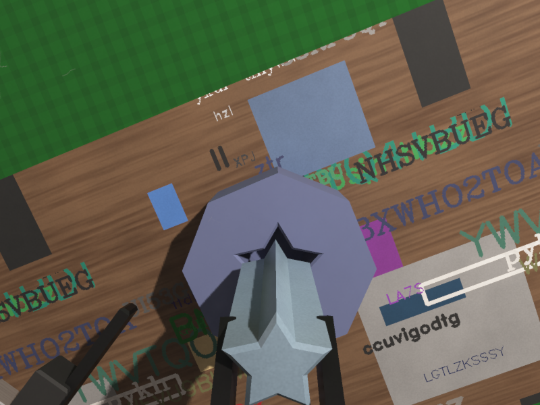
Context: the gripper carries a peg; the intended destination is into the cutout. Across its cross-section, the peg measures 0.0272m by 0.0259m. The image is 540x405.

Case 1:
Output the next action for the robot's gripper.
It's lined up and straight, so guide it straight in.
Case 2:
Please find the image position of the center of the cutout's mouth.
(278, 268)
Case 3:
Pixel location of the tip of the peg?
(275, 272)
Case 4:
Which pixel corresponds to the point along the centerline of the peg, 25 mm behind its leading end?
(276, 295)
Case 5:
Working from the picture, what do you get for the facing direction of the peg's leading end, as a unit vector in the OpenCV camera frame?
[0.01, -0.17, 0.99]
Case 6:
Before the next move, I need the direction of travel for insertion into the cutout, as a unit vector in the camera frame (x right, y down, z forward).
[0.01, -0.16, 0.99]
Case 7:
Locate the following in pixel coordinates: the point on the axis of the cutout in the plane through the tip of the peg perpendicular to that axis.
(278, 272)
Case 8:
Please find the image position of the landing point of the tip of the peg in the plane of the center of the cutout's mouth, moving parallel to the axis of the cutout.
(275, 268)
